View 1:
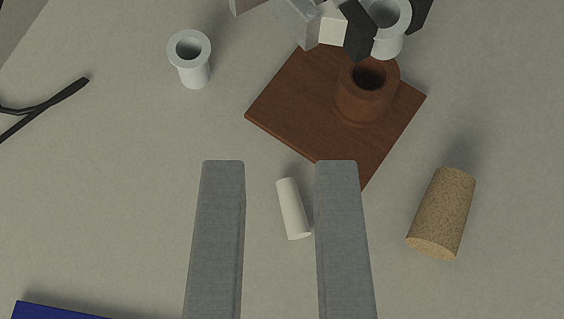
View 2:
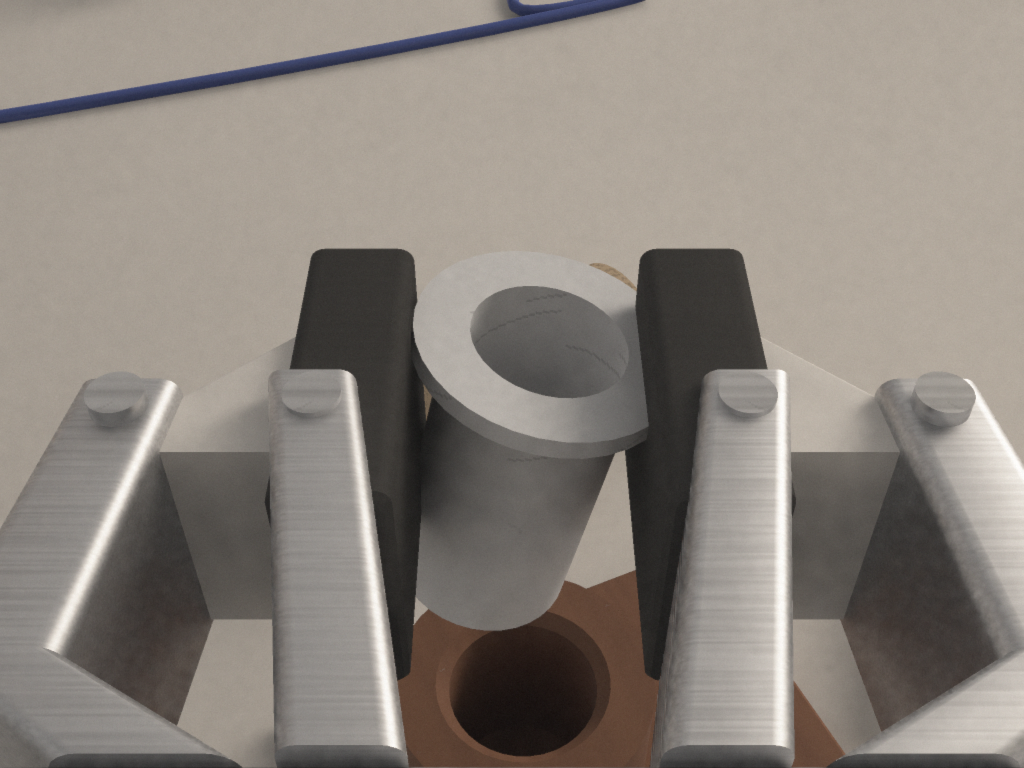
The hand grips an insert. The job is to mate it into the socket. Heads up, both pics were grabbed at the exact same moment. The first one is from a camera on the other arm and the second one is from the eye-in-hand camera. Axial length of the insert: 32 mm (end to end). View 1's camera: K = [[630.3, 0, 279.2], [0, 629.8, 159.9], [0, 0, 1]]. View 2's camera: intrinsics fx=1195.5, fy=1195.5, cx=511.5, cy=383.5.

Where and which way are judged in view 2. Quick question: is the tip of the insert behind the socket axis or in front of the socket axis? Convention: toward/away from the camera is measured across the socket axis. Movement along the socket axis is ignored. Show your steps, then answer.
View 2: lower end at x=481, y=558, socket at x=523, y=681
View 1: lower end at x=384, y=42, socket at x=369, y=73
Let g be the gap along the axis, d the offset away from view 2's camera, and s the offset to the right in view 2
s ≈ -4.6 mm
In view 2 it looks 12.7 mm out along the axis: 0.52 g + 0.85 d + 0.03 s = 12.7
In view 1 it looks 16.0 mm out along the axis: 0.48 g - 0.57 d - 0.67 s = 16.0
Solving: g = 26.0 mm, d = -0.8 mm
Answer: in front
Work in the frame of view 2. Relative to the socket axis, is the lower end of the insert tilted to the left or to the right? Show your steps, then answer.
Lower end at x=481, y=558
30 mm back along its center line: x=544, y=357
If it were straight, that would be at x=475, y=353
The difference has a component of 68.7 px to the right
At about 11.19 px/mm, that's 68.7 / 11.19 = 6.1 mm
Its tail end leans asin(6.1 / 30) = 12° that way, so its lower end points to the left
Answer: left
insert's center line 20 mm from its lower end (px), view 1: x=384, y=25
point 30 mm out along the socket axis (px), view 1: x=378, y=44
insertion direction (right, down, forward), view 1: [-0.01, 0.33, 0.94]
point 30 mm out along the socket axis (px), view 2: x=525, y=527
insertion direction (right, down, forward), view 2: [0.00, 0.71, 0.70]
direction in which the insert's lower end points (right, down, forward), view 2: [-0.20, 0.70, 0.68]
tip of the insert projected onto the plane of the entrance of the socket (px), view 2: x=485, y=687
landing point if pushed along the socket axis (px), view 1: x=376, y=67
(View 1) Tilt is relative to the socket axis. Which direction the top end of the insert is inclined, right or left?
It is inclined to the left.
